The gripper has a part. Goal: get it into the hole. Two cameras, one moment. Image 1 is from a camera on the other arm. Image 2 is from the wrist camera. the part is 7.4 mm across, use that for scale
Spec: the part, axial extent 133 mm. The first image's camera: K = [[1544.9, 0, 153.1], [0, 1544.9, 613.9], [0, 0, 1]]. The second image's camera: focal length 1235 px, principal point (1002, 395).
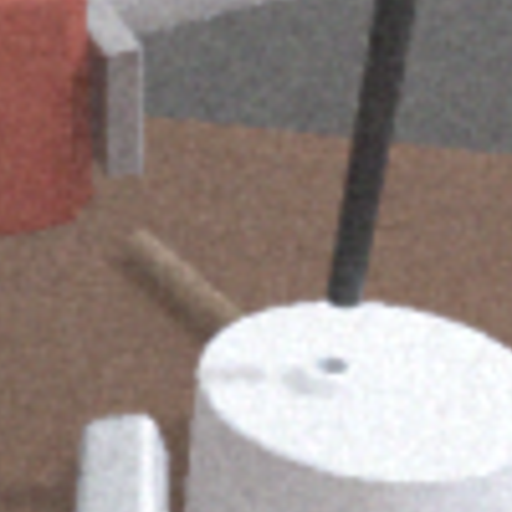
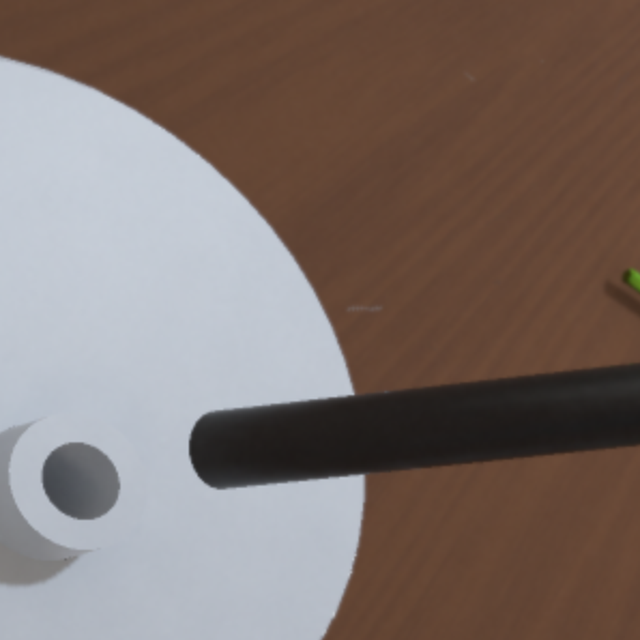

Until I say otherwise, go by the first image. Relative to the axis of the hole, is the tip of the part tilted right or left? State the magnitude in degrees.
Left, 1 degree
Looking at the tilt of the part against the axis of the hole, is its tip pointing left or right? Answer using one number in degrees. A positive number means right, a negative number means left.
-1
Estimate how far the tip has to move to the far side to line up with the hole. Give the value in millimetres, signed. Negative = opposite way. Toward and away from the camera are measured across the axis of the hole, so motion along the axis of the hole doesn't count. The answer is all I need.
+1.1
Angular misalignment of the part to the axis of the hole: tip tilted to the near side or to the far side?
Far side
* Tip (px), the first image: (343, 299)
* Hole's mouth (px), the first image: (331, 365)
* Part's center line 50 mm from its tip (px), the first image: (384, 69)
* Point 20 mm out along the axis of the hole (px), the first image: (344, 276)
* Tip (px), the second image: (220, 450)
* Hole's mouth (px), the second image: (81, 481)
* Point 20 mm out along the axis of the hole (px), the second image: (248, 432)
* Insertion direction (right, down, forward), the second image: [-0.94, 0.24, 0.23]
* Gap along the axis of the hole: 15.6 mm
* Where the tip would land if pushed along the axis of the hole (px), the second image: (92, 487)
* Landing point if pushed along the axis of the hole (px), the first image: (333, 367)
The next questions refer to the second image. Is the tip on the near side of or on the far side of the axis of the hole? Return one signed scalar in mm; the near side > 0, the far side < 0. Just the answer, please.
-0.8
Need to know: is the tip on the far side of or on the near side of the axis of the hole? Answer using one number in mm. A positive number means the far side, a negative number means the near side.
+0.8
